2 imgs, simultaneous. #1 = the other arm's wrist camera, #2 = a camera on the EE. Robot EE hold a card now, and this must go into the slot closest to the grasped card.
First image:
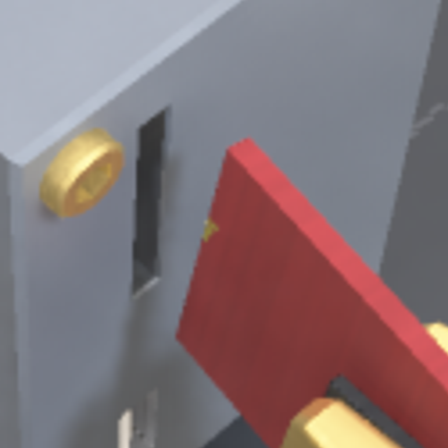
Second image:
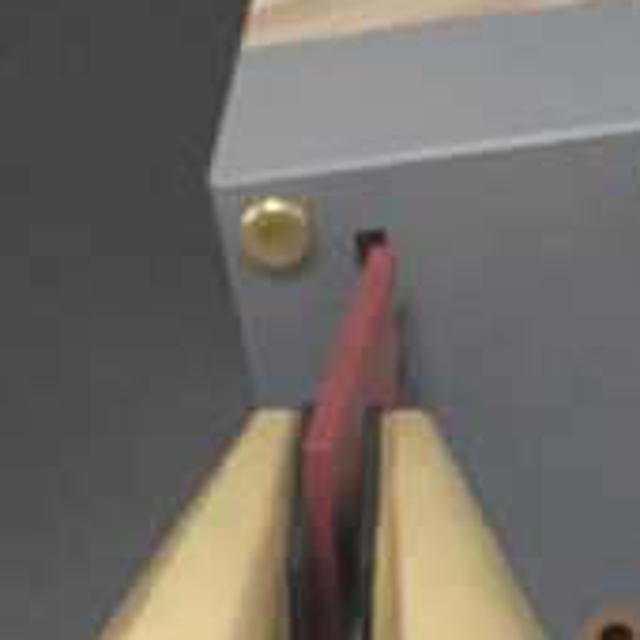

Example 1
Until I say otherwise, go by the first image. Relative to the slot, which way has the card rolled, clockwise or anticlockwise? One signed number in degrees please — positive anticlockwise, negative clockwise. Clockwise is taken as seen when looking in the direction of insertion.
-8.7

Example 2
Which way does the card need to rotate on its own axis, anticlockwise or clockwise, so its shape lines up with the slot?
anticlockwise

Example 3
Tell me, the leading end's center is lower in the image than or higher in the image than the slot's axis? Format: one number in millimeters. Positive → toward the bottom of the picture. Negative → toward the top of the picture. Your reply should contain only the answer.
-1.1

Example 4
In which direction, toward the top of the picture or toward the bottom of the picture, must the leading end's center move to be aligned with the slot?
down

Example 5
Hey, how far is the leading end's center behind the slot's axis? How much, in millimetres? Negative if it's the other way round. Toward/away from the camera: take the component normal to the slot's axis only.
-2.0
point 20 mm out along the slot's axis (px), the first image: (335,370)
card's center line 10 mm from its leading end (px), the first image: (289,332)
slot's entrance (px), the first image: (150,208)
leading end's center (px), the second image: (386,361)
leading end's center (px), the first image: (209,241)
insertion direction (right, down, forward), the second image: [0.00, -0.49, 0.87]
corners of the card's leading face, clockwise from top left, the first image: (225,146), (248,135), (194,324), (173,335)
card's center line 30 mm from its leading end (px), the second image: (327,559)
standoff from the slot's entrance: 6.2 mm
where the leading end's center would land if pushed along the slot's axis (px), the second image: (387,327)
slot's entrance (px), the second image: (389,348)

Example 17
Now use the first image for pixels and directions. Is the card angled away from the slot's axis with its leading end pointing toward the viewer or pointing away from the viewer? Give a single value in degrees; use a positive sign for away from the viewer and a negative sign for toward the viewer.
3.7

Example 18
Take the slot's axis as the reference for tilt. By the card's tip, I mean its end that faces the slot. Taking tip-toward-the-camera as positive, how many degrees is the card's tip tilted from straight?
-3.7 degrees
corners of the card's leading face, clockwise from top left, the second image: (372,244), (396,246), (398,469), (376,467)
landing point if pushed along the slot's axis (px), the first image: (152,191)
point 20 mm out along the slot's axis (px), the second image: (385,465)

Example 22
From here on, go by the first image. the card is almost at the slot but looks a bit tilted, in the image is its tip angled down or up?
its tip is angled up.

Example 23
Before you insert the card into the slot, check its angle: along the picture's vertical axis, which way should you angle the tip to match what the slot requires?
Down

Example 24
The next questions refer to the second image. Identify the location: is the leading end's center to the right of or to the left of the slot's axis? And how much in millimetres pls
left, 0.3 mm
